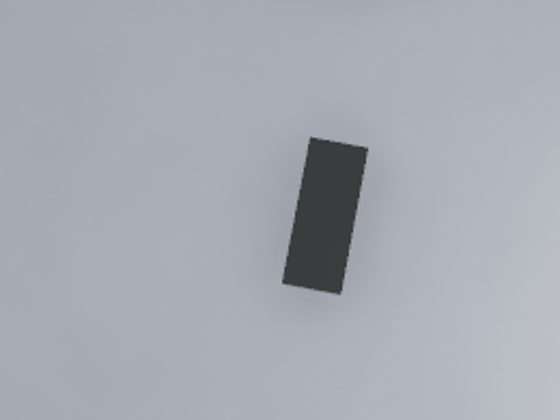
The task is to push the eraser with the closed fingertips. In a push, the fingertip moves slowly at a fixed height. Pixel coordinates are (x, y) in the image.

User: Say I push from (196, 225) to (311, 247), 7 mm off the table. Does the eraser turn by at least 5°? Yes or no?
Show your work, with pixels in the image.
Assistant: In the image, it goes mostly right.
The center of mass is at (325, 216).
The push's line passes below the center of mass.
Pushing right, below the center of mass, turns it counterclockwise.
Answer: Yes
